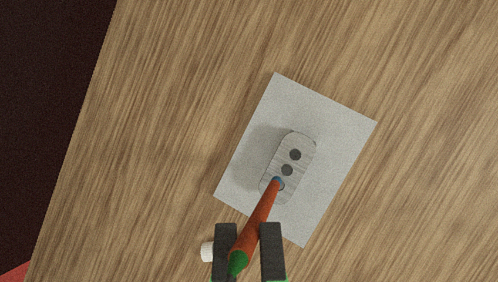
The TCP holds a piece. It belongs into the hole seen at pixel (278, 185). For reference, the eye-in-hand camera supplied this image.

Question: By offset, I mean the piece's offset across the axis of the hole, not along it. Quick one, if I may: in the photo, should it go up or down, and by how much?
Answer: Down, 6 mm

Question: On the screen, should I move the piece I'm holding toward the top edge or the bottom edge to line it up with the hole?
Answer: bottom

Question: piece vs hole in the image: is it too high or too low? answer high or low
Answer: high
